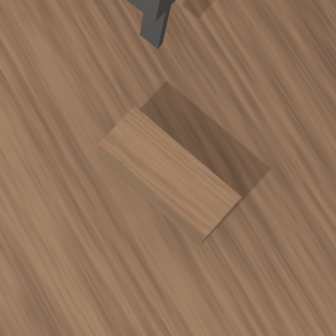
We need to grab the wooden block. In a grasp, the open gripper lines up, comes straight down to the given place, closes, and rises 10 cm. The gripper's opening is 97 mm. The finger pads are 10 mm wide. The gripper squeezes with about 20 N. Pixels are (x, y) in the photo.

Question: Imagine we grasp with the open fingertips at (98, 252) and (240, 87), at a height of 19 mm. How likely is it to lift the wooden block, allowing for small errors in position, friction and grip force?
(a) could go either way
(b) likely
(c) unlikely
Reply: a
